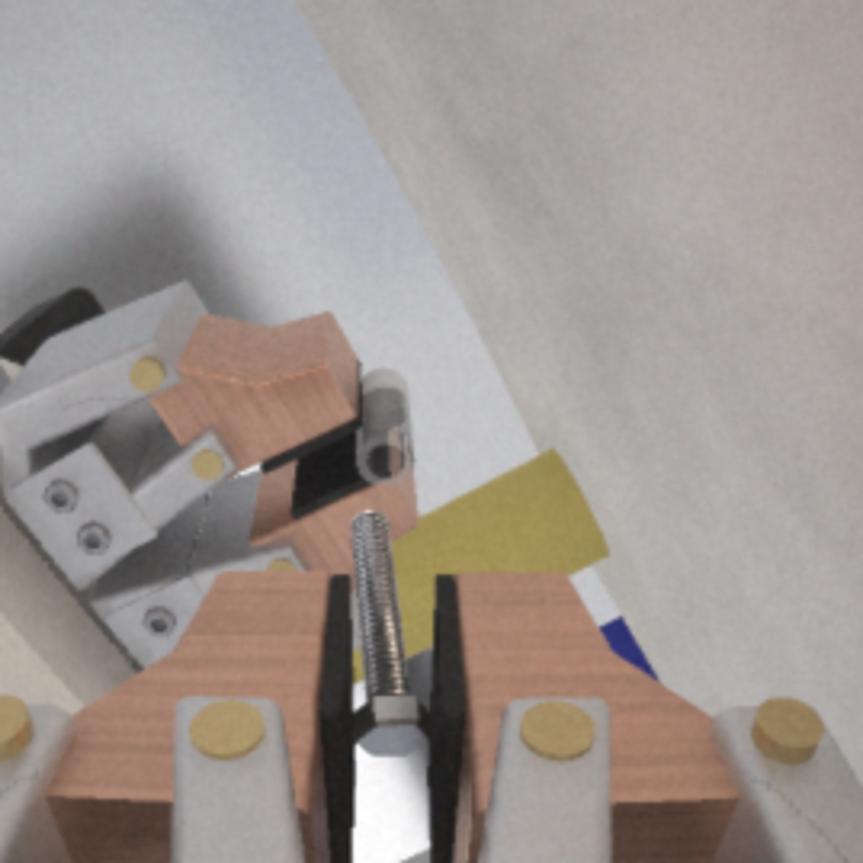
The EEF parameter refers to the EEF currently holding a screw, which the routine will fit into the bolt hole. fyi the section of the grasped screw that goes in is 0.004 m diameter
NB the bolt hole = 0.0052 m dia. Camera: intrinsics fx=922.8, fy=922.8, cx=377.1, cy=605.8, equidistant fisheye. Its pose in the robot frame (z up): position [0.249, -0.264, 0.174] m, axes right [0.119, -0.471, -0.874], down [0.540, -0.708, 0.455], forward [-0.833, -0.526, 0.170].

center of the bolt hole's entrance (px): (385, 461)
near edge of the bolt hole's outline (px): (385, 443)
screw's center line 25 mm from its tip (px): (392, 740)
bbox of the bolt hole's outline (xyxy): [366, 443, 405, 478]
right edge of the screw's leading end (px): (388, 521)
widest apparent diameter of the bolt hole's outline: 39 px
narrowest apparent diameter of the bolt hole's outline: 34 px
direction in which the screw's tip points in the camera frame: [-0.08, -0.79, 0.60]
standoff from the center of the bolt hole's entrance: 28.2 mm
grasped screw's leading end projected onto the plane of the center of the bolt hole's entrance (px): (369, 408)
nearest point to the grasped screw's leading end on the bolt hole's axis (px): (389, 584)
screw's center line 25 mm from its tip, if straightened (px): (368, 687)

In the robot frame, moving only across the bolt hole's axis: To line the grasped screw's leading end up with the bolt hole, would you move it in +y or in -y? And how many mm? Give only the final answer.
-y, 7.7 mm

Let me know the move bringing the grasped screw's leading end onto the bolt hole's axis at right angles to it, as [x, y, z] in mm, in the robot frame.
[-0.2, -7.7, 1.8]

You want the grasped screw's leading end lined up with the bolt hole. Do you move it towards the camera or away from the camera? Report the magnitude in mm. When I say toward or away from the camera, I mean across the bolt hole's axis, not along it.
away, 7.7 mm

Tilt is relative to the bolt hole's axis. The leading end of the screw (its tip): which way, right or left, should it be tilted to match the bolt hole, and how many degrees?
Right, 4°

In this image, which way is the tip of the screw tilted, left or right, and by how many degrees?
Left, 4 degrees

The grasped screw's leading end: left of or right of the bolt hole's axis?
left

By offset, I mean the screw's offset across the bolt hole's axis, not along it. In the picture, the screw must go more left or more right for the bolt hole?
More right

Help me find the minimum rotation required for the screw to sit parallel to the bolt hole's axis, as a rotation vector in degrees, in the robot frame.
[-2, 4, 16]

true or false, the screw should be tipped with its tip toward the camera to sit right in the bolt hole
false

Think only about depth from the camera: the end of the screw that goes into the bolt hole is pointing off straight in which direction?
Toward the camera

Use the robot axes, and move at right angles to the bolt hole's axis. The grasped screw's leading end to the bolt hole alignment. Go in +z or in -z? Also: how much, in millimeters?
+z, 1.8 mm

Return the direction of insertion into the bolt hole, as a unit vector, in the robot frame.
[-0.99, 0.00, -0.13]
